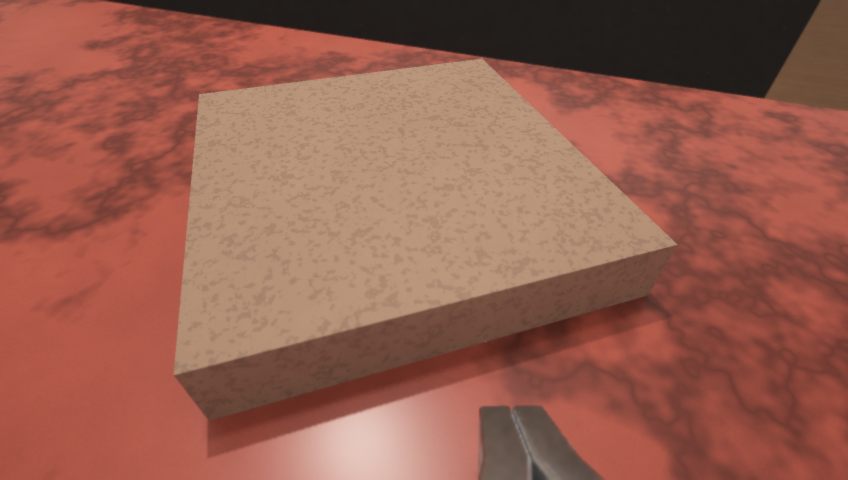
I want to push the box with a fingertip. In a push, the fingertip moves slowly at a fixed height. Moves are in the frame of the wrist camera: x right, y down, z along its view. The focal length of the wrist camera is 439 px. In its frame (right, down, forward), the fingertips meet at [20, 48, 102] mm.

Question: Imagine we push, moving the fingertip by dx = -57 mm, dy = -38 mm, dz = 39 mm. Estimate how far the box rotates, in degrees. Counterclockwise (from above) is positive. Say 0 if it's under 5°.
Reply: -19

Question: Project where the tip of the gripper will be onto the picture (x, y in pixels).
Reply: [308, 269]
